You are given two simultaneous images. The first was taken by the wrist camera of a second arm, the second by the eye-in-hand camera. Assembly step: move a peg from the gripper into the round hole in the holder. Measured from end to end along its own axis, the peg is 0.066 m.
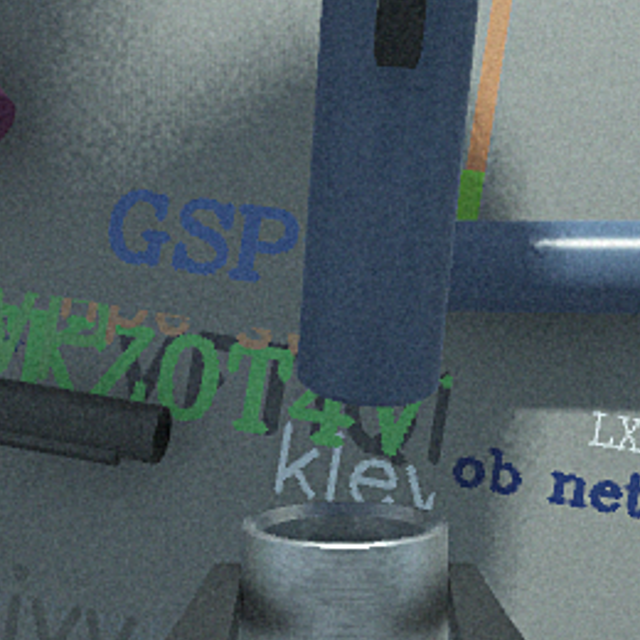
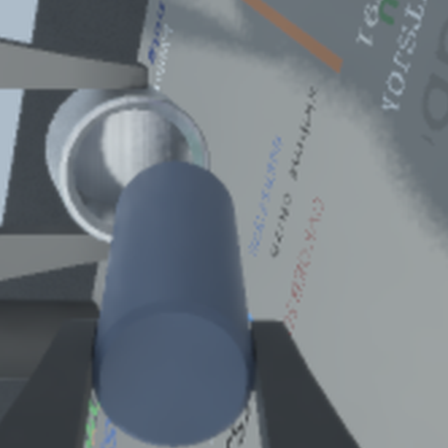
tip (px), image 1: (366, 385)
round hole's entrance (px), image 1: (344, 520)
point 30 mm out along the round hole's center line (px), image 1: (344, 339)
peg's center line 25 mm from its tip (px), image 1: (379, 239)
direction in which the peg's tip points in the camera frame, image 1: [-0.08, 0.97, 0.25]
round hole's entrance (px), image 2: (135, 171)
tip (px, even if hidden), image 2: (175, 215)
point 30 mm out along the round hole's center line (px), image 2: (165, 209)
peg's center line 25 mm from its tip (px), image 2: (174, 265)
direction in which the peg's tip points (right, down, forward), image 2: [-0.02, -0.26, 0.97]
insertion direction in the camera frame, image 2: [-0.25, -0.18, 0.95]
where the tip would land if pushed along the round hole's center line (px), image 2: (153, 187)
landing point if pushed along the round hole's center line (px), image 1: (366, 515)
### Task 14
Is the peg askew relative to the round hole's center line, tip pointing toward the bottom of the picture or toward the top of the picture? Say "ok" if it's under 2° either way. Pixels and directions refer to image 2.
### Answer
up
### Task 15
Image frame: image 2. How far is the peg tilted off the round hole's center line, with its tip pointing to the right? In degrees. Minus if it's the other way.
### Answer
13
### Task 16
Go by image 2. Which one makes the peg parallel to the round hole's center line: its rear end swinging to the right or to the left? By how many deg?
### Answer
13° right
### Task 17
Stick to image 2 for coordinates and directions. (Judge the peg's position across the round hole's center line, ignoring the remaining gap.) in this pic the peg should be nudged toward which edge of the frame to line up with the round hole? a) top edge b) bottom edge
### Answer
a
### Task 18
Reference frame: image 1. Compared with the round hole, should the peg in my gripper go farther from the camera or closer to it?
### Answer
It should go closer to the camera.
